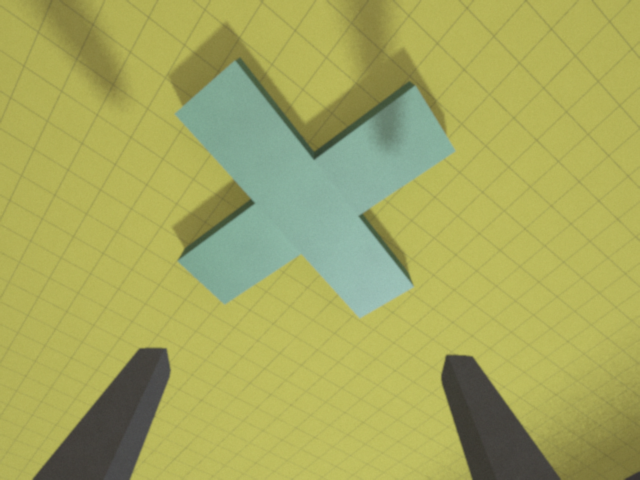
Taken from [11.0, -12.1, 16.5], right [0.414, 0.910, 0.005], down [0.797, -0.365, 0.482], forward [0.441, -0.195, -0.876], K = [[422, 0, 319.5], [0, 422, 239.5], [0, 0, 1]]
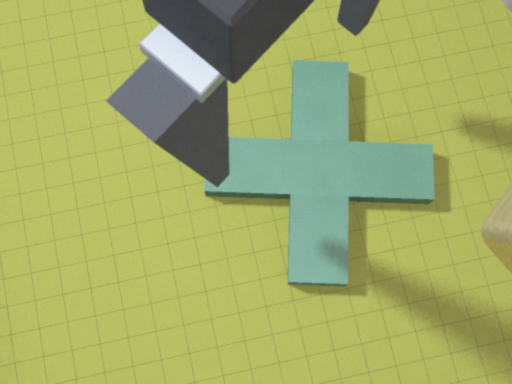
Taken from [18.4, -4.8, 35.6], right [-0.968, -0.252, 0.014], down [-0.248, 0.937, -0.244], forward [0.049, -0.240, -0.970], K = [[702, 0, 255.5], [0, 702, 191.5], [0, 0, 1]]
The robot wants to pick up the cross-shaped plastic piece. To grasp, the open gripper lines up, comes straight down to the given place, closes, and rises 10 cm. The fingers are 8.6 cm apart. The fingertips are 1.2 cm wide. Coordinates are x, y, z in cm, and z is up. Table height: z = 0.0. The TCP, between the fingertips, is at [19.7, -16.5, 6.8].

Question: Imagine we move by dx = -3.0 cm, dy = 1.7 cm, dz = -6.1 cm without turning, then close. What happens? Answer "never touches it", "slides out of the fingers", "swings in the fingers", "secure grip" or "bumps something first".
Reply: secure grip

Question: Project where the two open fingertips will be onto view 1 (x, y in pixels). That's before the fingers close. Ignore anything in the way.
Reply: [208, 182] and [423, 189]

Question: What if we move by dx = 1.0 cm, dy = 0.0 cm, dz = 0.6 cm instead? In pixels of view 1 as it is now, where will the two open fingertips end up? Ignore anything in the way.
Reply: [181, 395] and [457, 401]
